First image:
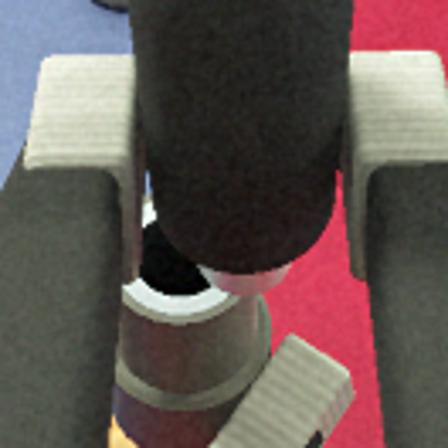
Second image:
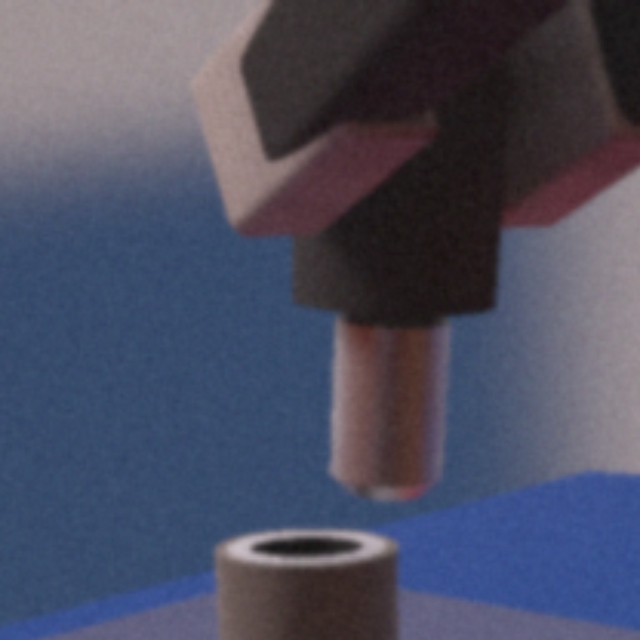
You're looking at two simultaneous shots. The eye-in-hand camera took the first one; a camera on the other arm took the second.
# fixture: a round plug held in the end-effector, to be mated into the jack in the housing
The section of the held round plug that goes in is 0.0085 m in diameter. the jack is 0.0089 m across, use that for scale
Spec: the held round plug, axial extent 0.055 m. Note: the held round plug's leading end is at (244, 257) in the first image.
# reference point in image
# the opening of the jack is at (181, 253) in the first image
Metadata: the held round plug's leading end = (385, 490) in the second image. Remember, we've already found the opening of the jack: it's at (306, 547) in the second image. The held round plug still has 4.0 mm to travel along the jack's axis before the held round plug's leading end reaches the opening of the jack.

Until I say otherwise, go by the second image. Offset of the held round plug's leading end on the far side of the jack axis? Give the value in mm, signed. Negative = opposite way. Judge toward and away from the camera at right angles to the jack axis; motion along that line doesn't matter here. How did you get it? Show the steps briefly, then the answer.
The second image: tip at (385, 490), jack at (306, 547)
The first image: tip at (244, 257), jack at (181, 253)
Let g be the gap along the axis, d the offset away from the second image's camera, and s the offset to the right in the second image
s ≈ 6.1 mm
In the second image it looks 4.2 mm out along the axis: 0.98 g + 0.19 d - 0.01 s = 4.2
In the first image it looks 5.6 mm across the axis (right is positive): 0.65 d + 0.76 s = 5.6
Solving: g = 4.1 mm, d = 1.5 mm
Answer: 1.5
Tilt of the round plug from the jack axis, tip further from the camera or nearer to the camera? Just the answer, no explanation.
Further
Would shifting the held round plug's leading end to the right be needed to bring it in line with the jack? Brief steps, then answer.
Tip at (385, 490), jack at (306, 547)
Gap along the axis ≈ 4.0 mm
Pushed straight in, it lands at (386, 542)
Its miss has a component of 79.6 px to the right
Scale that way ≈ 12.95 px/mm
Offset = 79.6 / 12.95 = 6.1 mm
Answer: No
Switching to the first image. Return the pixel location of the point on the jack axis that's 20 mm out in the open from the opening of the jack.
(174, 134)
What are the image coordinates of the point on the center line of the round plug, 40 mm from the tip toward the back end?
(241, 24)
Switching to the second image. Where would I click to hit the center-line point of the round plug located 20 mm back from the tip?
(397, 216)
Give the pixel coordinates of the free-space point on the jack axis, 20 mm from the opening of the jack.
(299, 275)
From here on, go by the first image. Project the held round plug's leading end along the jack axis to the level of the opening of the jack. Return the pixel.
(244, 278)
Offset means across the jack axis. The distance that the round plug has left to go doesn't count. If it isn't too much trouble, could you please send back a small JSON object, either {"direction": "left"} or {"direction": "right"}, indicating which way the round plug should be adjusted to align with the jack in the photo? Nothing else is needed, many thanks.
{"direction": "left"}
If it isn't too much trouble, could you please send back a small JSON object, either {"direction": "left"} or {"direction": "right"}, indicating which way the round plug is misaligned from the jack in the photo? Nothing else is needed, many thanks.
{"direction": "right"}
